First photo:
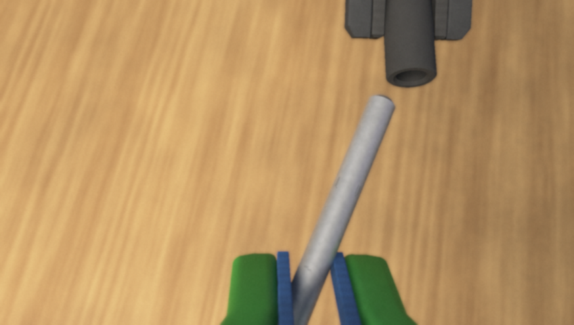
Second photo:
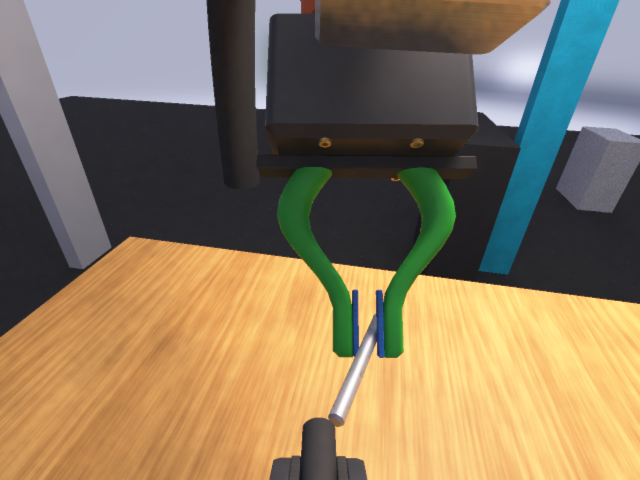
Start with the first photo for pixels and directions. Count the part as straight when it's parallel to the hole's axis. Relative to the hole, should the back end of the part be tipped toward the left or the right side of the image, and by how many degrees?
Toward the right side, 22.3 degrees
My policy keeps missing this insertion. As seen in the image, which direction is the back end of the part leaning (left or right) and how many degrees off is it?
Left, 22.3 degrees
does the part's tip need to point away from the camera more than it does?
no
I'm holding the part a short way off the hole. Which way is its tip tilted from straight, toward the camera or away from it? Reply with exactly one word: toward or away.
away
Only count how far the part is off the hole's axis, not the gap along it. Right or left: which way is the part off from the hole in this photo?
It's off to the left.
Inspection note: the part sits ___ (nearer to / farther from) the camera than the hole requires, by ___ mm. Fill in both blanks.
Farther from, 1.2 mm
